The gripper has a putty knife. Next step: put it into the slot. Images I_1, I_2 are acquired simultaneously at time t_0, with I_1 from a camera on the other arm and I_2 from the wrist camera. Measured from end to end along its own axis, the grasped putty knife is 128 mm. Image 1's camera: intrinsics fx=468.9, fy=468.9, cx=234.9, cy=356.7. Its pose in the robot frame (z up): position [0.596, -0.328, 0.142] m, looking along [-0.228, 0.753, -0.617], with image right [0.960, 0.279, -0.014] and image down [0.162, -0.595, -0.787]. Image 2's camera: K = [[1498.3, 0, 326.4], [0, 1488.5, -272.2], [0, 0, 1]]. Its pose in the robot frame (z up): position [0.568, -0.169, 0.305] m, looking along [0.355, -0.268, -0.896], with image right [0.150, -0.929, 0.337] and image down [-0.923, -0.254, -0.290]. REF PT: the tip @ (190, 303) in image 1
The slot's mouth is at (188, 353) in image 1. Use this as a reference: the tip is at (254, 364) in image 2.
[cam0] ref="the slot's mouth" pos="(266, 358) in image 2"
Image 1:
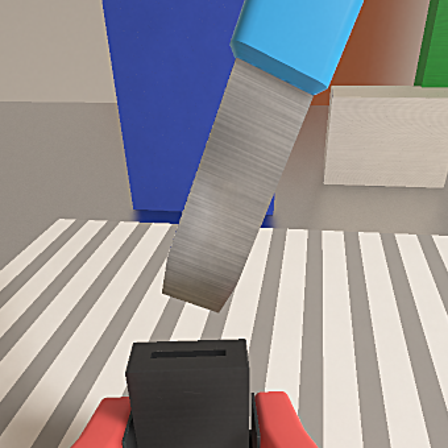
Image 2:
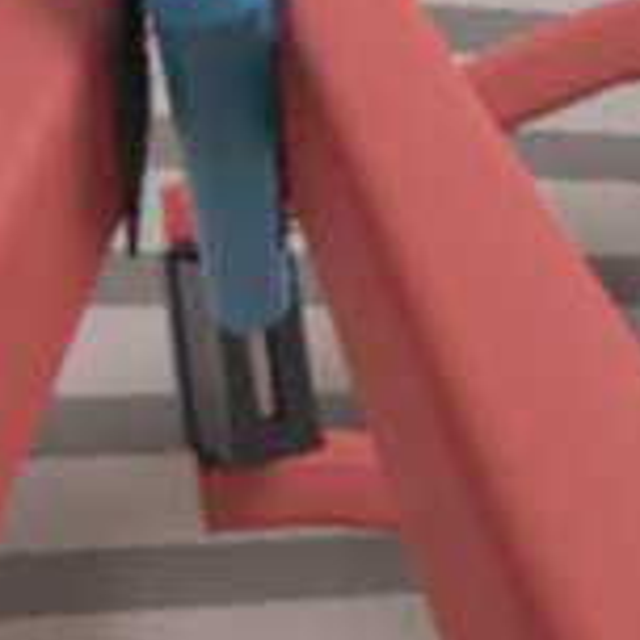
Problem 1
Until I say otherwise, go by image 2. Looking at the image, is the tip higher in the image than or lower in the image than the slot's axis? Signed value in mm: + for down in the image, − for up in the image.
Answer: -0.4
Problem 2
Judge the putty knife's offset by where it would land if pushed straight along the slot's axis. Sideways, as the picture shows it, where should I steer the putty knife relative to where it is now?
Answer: Further right
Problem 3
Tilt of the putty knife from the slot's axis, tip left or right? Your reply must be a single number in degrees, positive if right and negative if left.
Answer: 14
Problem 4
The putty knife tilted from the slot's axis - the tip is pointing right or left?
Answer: Right
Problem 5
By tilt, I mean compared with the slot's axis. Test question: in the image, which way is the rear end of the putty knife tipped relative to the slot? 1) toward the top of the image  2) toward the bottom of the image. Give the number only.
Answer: 1
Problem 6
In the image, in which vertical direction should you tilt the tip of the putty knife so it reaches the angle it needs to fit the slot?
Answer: Up
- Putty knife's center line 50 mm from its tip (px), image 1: (274, 78)
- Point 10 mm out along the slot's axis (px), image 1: (185, 317)
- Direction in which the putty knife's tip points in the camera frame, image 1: [-0.37, 0.87, 0.33]
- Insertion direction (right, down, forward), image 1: [0.01, 0.83, 0.55]
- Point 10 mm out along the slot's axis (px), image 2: (282, 365)
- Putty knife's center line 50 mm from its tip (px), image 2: (236, 244)
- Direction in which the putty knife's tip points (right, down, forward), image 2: [0.00, 0.62, 0.79]
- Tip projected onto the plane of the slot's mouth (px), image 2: (238, 356)
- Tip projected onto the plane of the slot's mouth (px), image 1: (193, 344)
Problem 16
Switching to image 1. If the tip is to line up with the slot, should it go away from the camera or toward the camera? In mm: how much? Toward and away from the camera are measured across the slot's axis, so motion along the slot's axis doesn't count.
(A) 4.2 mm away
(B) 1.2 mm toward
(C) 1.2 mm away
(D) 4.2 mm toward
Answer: D
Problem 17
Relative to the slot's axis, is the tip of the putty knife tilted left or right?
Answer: Left
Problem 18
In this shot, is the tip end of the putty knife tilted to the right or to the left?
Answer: It's tilted to the left.
